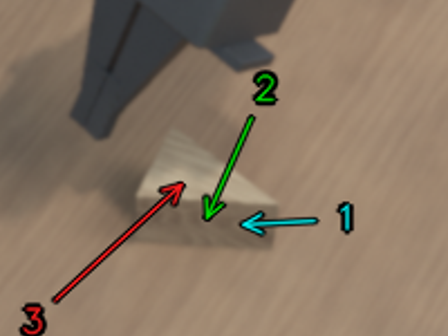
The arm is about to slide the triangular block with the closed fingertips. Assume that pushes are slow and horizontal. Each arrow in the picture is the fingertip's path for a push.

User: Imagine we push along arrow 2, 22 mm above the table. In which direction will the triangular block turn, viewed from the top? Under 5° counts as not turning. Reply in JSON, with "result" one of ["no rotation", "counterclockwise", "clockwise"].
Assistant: {"result": "clockwise"}
